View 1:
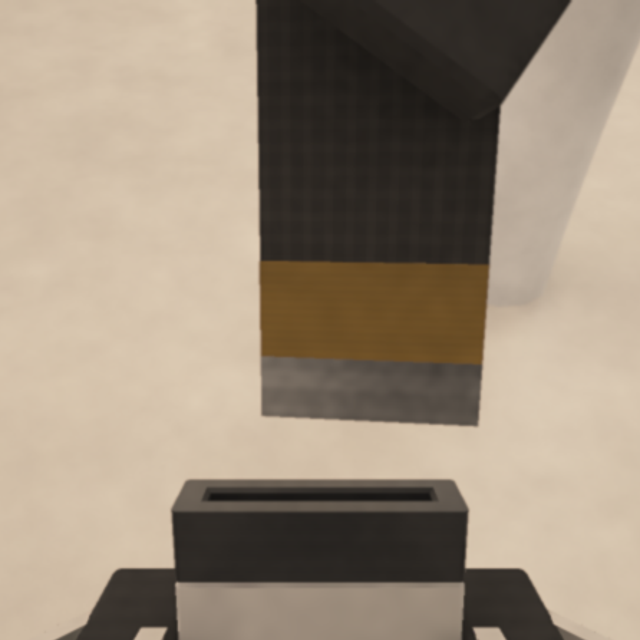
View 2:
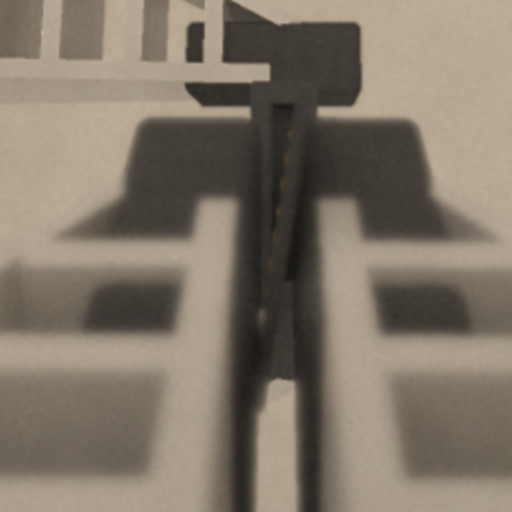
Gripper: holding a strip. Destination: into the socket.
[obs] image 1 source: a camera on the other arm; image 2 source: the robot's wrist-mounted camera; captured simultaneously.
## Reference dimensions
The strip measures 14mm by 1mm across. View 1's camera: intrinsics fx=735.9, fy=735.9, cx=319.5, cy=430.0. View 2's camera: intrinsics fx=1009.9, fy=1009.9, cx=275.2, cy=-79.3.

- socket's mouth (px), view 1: (320, 494)
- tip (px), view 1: (368, 419)
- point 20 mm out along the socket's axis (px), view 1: (320, 181)
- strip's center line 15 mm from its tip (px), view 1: (374, 176)
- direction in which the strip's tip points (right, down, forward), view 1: [-0.01, 0.96, 0.28]
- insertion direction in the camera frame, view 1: [0.00, 0.96, 0.28]
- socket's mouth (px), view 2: (283, 190)
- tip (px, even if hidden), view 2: (282, 229)
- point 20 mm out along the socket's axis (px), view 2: (285, 182)
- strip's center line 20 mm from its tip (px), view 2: (282, 234)
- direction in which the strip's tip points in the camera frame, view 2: [0.01, 0.28, 0.96]
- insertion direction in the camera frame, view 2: [0.00, 0.28, 0.96]
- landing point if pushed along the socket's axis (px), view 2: (282, 228)
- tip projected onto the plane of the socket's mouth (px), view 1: (366, 494)

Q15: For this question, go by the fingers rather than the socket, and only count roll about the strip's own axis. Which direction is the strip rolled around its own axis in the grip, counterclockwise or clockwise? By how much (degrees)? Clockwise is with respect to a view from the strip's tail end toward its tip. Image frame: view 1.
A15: clockwise, 9°

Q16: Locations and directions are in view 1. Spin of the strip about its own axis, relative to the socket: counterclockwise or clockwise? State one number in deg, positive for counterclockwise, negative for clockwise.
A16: -9

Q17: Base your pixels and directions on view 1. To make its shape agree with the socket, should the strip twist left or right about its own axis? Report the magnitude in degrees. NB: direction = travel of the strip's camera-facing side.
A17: right, 9°

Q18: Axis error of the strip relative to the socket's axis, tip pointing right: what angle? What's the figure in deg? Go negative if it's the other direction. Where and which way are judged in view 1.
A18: 0

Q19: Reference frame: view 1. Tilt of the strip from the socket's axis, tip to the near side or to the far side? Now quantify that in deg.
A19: 0°
